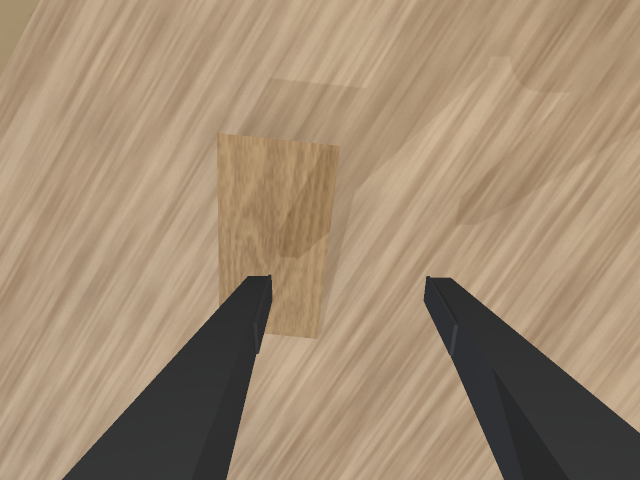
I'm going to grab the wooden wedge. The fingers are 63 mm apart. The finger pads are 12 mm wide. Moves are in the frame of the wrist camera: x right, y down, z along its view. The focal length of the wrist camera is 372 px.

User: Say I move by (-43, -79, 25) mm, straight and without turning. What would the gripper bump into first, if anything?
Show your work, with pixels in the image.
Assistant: Path of the gripper's tip: (348, 287) to (254, 116)
Height above the table: 34 mm to 0 mm
After 36 mm, a finger hits the wooden wedge at (235, 203).
Answer: The wooden wedge

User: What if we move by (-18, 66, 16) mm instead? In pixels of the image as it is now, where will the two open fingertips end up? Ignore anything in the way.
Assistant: (237, 428) and (375, 429)

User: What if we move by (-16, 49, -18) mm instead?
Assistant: (221, 427) and (394, 429)

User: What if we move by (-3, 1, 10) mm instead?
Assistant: (268, 287) and (412, 288)

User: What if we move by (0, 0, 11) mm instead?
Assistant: (275, 284) and (417, 285)
